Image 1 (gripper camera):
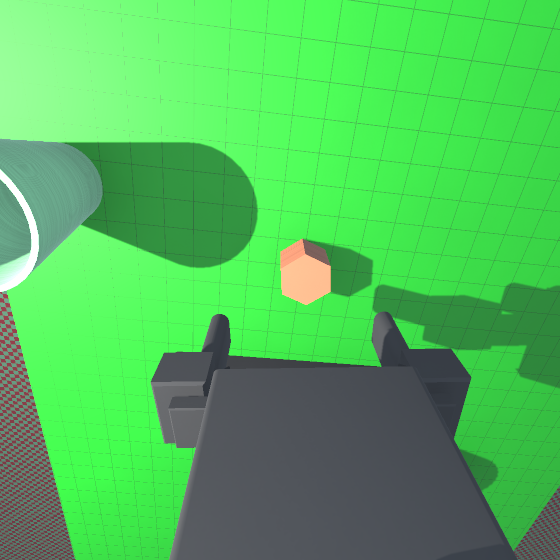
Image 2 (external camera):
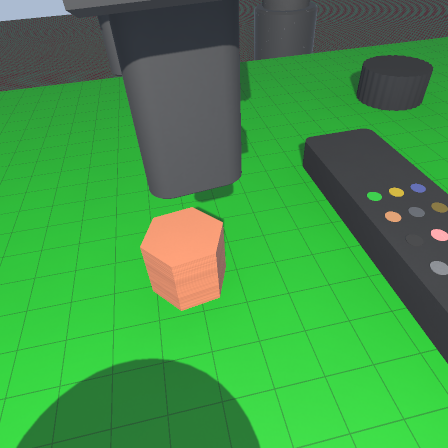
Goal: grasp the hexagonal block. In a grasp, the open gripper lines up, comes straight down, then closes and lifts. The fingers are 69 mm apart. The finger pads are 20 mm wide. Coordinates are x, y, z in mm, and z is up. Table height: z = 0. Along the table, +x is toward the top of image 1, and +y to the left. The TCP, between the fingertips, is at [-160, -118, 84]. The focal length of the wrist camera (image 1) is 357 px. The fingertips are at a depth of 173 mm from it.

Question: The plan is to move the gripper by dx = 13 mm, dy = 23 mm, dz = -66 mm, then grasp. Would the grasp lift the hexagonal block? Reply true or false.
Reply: false
